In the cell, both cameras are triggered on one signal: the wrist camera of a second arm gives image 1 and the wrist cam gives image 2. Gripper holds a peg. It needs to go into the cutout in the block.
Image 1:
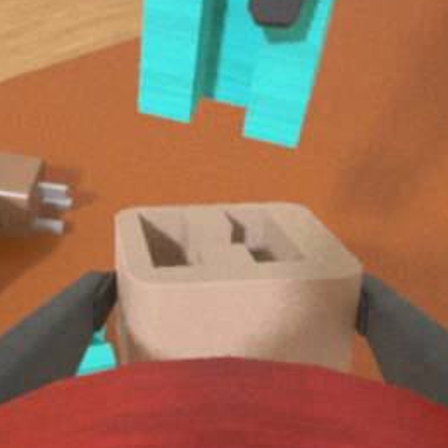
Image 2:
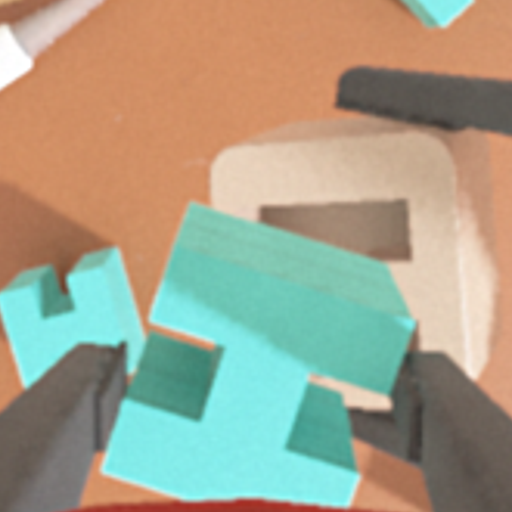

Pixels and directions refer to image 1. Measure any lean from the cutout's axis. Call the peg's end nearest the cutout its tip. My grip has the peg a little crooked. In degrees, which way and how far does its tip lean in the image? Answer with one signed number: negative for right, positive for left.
5°
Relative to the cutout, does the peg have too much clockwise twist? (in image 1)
Yes.
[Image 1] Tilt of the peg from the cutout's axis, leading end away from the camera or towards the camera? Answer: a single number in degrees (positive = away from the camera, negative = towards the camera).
20
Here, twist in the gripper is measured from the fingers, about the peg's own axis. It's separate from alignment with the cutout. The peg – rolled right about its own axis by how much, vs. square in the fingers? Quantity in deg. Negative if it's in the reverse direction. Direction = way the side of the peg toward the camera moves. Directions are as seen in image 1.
-17
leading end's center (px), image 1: [233, 90]
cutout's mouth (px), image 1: [215, 234]
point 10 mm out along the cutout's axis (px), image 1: [217, 195]
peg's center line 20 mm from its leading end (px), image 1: [246, 5]
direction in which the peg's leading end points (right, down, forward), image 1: [-0.09, 0.75, 0.66]
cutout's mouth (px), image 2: [326, 291]
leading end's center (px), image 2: [256, 328]
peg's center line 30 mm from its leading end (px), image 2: [255, 381]
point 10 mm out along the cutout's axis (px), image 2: [309, 305]
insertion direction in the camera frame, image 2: [0.41, -0.23, 0.88]
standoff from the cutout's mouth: 34.8 mm
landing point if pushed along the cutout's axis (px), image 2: [322, 277]
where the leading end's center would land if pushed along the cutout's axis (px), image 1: [226, 233]
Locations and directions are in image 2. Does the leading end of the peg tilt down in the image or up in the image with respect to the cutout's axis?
down
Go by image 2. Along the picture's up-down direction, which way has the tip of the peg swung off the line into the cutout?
Downward
